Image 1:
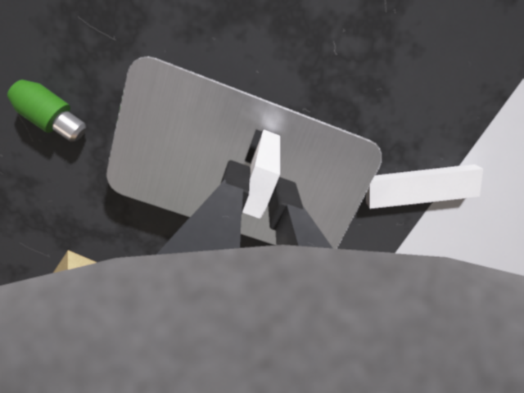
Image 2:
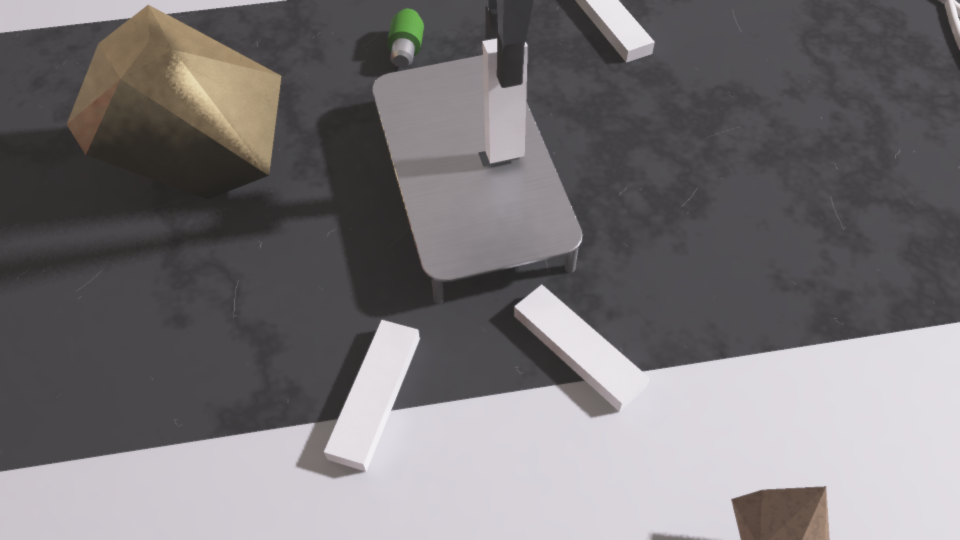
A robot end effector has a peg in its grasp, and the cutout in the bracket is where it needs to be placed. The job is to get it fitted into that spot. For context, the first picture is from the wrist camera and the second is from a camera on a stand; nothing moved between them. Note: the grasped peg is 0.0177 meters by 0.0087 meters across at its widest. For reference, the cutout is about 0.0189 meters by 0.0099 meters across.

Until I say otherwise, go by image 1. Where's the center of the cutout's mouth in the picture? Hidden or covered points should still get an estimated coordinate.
[258, 148]

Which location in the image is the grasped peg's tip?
[265, 148]

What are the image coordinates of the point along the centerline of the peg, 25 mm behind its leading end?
[263, 161]

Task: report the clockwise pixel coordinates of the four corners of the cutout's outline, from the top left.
[255, 129], [273, 135], [261, 167], [244, 161]

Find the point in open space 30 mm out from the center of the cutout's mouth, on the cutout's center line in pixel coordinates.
[257, 164]

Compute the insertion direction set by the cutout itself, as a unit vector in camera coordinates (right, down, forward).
[0.00, -0.37, 0.93]

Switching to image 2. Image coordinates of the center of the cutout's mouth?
[498, 155]

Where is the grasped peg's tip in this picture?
[504, 153]

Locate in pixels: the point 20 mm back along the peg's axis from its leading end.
[505, 123]

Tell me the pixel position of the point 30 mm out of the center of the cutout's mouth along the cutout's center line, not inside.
[499, 112]

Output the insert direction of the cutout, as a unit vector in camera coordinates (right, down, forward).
[0.01, 0.56, 0.83]

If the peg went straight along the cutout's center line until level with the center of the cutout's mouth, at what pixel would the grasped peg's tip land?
[504, 159]

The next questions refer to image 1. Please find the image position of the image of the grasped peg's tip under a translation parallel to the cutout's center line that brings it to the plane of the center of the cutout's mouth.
[265, 146]

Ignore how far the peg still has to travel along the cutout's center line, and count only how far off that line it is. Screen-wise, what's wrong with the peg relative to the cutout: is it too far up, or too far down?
It's too far up on the screen.

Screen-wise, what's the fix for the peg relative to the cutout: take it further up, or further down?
Take it further down on the screen.

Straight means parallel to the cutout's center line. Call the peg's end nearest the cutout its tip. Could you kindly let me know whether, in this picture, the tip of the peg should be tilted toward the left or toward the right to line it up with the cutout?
The tip should be tilted toward the left.

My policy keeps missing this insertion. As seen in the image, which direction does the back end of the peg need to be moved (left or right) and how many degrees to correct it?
Right, 2 degrees

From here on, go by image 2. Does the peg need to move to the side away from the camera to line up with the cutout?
Yes

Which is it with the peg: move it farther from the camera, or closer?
Move it farther from the camera, 2.4 mm.
